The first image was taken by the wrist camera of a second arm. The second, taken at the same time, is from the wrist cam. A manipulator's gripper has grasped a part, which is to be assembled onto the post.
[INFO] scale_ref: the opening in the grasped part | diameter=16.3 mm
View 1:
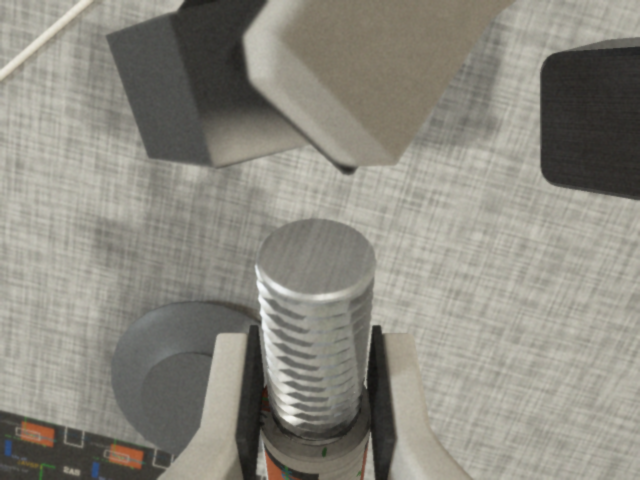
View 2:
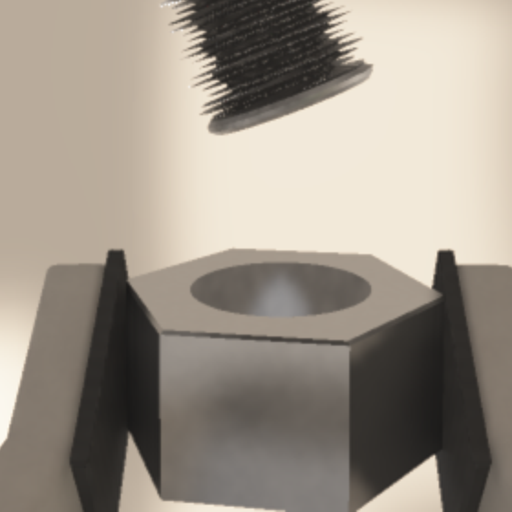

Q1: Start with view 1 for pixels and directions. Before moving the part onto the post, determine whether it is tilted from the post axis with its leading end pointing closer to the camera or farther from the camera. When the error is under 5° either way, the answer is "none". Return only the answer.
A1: closer

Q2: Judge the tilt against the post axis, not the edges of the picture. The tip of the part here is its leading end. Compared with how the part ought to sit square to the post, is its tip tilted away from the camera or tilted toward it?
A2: Toward it

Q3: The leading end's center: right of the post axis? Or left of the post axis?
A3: left

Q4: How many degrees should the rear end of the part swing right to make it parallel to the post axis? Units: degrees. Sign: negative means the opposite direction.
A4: 11

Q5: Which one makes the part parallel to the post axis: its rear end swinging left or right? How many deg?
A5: right, 11°

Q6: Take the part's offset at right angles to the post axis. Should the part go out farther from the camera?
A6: No

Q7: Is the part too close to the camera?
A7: No.

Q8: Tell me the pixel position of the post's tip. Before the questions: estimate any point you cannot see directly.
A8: x=315, y=253

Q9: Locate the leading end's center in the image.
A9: x=275, y=128

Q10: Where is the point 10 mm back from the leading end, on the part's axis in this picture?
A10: x=253, y=38

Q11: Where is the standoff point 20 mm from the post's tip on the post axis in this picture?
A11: x=316, y=109

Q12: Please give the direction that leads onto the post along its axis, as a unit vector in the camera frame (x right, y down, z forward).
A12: [0.00, 0.76, 0.64]

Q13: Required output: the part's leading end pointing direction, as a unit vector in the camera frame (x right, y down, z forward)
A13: [0.21, 0.90, 0.39]

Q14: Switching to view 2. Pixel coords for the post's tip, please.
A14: x=292, y=105

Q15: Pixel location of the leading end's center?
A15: x=280, y=287

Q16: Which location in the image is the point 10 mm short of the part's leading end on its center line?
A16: x=280, y=395

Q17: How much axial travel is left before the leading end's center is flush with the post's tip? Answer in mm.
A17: 15.1 mm

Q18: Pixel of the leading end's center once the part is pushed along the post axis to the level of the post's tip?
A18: x=221, y=130

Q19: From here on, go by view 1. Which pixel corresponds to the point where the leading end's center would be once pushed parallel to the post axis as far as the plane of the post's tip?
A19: x=280, y=228

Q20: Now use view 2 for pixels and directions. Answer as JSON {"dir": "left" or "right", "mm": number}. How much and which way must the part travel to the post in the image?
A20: {"dir": "right", "mm": 6.7}

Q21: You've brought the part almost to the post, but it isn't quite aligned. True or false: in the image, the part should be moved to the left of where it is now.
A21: False

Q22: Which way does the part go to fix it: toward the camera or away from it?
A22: Toward the camera, 1.6 mm.

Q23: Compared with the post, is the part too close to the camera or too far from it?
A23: Too far

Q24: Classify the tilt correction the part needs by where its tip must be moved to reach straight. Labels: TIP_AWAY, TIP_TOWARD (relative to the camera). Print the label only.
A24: TIP_AWAY

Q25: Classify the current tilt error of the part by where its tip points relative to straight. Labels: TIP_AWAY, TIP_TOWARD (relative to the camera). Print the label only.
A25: TIP_TOWARD
